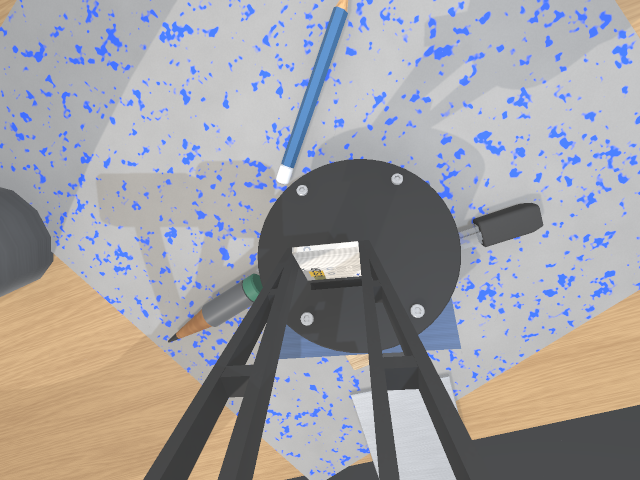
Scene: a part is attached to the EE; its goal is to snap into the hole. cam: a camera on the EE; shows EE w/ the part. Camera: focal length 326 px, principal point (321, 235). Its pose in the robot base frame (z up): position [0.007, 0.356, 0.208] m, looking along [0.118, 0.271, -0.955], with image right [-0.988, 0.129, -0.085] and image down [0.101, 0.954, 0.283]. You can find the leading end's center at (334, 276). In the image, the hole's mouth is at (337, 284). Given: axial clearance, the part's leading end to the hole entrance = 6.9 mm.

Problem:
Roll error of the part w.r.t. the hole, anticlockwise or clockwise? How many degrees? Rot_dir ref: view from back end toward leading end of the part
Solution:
0 deg

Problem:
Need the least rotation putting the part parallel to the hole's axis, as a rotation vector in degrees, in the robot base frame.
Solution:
[-6, 0, 0]

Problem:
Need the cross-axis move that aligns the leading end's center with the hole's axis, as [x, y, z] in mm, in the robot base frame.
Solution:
[-0.6, 1.9, 1.4]

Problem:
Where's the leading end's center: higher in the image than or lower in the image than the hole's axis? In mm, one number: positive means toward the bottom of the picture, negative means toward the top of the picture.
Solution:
-2.3

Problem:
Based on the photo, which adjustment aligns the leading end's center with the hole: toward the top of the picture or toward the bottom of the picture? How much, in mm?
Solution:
down, 2.3 mm

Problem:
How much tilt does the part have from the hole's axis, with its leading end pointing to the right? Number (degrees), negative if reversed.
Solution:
0

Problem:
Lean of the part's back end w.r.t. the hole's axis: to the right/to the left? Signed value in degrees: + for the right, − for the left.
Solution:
0

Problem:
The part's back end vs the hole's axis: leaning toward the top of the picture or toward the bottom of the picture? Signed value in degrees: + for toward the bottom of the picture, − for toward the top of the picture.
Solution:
-6

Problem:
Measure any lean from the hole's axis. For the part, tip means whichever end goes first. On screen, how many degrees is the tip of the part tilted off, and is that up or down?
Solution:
6°, down

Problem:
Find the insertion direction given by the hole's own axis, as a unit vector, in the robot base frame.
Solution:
[0.00, 0.59, -0.81]

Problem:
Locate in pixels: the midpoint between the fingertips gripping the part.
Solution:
(328, 250)

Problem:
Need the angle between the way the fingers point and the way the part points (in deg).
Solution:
53 deg

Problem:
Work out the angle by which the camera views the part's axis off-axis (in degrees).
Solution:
20 deg

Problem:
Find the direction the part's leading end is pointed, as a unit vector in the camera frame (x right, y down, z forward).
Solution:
[0.15, 0.44, 0.89]

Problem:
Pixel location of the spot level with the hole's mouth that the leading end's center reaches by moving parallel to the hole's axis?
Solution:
(336, 279)
